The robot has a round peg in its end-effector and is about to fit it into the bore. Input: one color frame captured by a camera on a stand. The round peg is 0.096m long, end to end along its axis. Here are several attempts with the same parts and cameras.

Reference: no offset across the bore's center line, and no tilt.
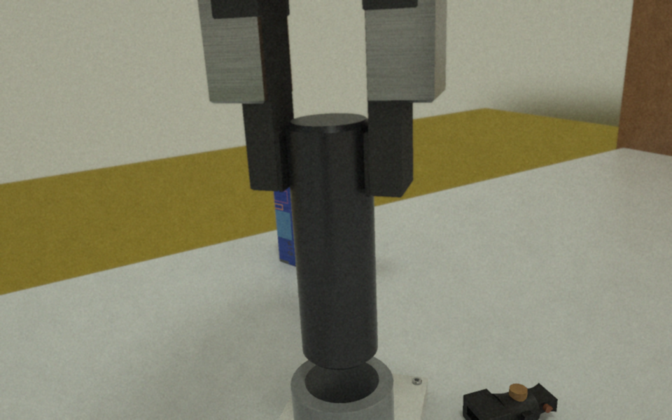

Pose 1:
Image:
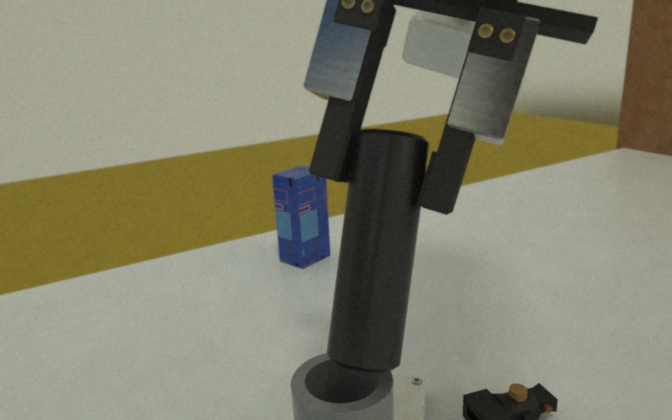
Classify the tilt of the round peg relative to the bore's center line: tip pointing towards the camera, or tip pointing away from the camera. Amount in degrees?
Towards, 18 deg
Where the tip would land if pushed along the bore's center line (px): (363, 376)

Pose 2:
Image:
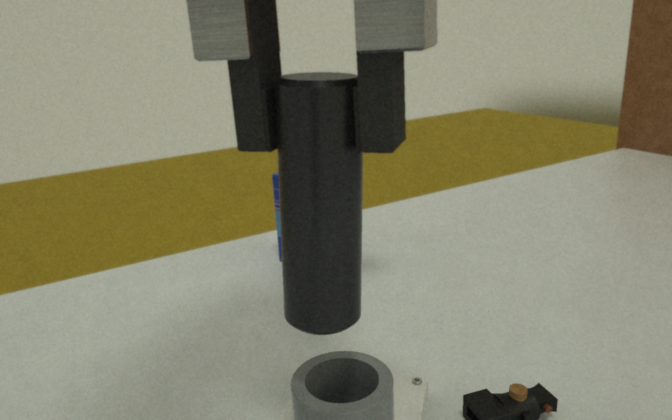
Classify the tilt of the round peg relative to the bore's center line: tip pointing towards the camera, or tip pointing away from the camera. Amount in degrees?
Away, 1 deg
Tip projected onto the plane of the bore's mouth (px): (326, 377)

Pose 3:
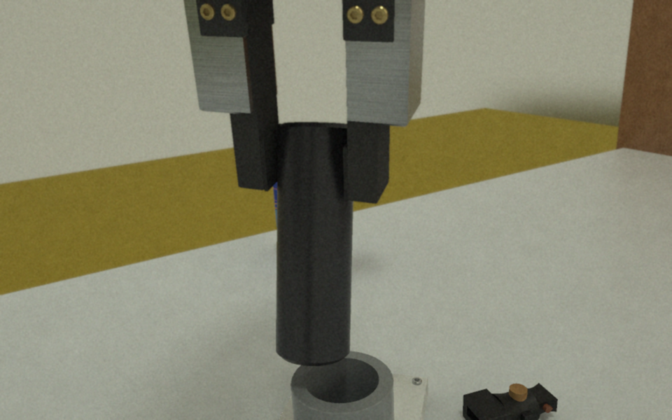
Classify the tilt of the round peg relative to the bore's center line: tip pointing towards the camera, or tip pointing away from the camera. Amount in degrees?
Towards, 13 deg
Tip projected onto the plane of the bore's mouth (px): (314, 376)

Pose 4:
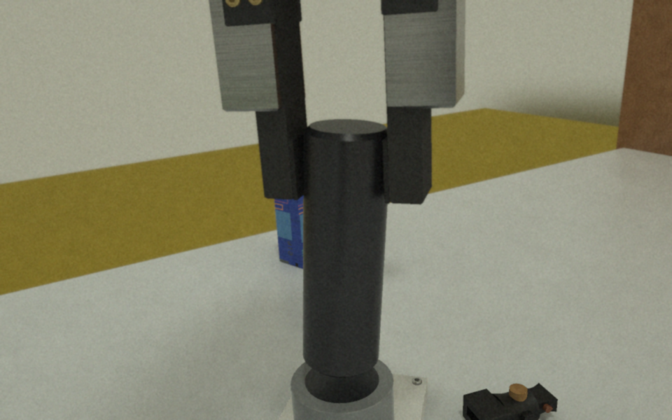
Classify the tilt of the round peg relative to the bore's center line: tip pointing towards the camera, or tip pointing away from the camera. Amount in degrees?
Away, 1 deg
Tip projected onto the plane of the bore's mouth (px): (341, 382)

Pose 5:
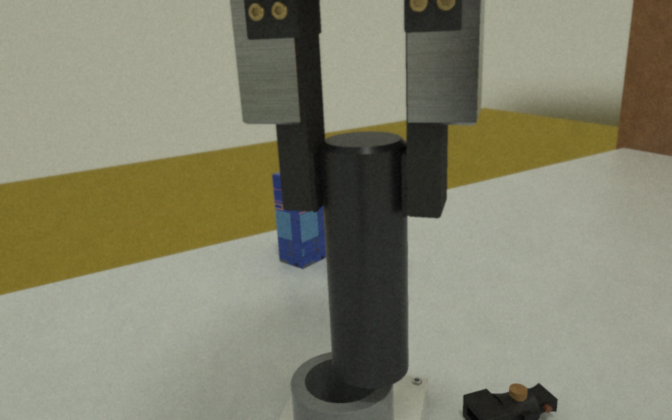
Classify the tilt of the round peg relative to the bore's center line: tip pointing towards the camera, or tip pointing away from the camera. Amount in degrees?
0 deg
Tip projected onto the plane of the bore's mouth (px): (370, 383)

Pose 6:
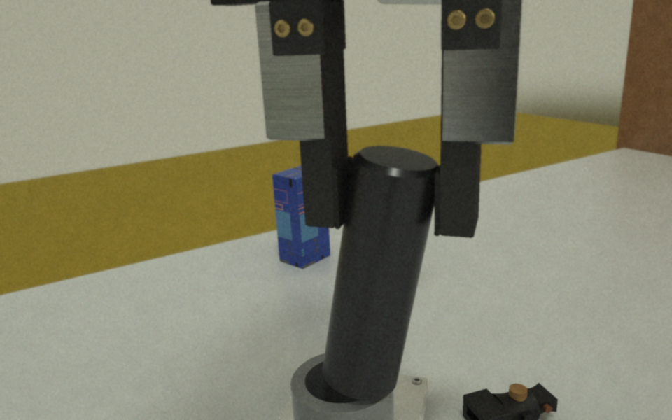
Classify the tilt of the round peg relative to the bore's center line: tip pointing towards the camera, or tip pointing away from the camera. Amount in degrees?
Away, 4 deg
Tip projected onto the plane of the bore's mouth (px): (359, 382)

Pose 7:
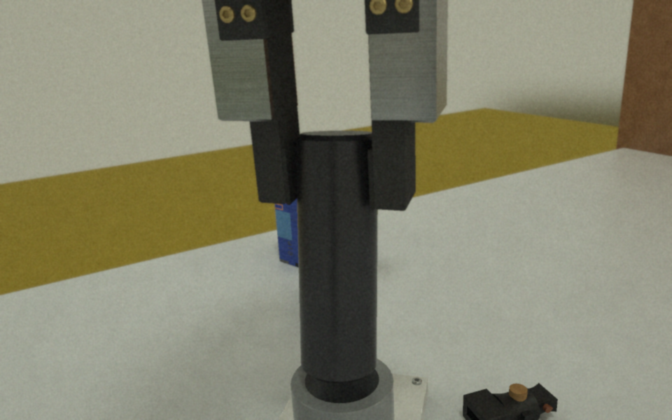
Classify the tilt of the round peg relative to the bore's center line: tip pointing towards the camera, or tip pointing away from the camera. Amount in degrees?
Towards, 7 deg
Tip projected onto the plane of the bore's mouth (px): (339, 383)
